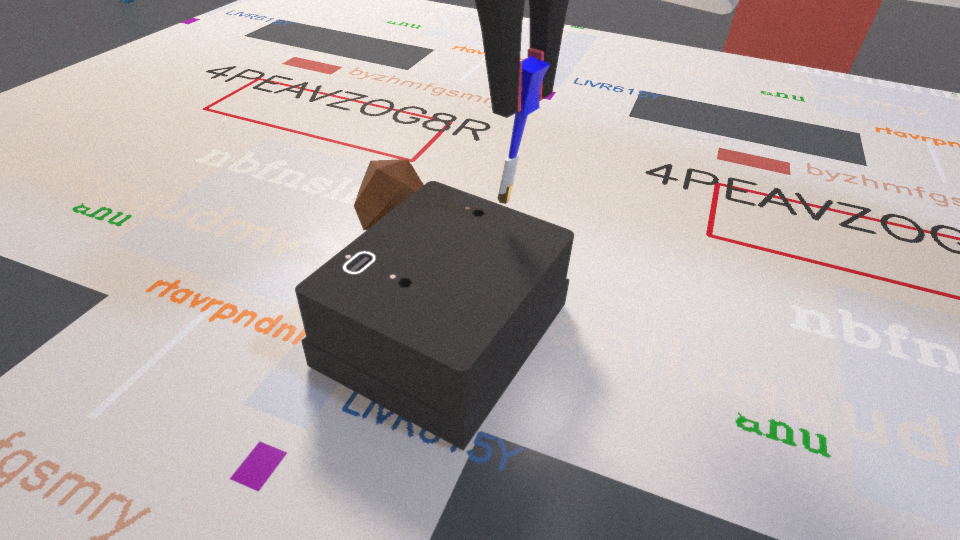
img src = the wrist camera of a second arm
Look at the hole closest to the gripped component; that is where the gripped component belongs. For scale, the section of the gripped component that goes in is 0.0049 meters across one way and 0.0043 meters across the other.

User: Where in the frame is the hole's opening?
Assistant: (478, 212)

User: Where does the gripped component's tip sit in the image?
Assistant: (503, 200)

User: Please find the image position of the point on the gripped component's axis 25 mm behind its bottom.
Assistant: (514, 146)

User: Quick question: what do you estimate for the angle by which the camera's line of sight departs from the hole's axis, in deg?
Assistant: 55

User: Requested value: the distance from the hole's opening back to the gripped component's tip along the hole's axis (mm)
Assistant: 10.7

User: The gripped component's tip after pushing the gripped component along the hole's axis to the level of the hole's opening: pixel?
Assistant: (501, 222)

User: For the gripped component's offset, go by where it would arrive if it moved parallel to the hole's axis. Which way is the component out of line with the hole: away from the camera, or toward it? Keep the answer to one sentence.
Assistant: It is out of line toward the camera.

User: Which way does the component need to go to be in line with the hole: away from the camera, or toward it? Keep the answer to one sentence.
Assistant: It needs to go away from the camera.

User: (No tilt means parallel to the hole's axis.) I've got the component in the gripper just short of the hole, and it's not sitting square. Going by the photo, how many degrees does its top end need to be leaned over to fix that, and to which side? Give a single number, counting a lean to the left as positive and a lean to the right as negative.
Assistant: 6°

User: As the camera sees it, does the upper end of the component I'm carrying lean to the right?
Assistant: Yes

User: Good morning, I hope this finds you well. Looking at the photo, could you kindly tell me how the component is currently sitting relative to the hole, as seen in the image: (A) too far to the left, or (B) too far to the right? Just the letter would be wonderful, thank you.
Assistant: B

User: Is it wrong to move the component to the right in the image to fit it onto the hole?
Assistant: Yes

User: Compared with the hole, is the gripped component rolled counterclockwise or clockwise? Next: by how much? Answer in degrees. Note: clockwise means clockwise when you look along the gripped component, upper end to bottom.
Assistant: Unclear from this view: probably between 29 degrees clockwise and 5 degrees counterclockwise. A closer look or another angle would help.

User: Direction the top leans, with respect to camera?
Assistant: Toward the camera.

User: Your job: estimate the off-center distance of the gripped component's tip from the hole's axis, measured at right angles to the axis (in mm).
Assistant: 11.4
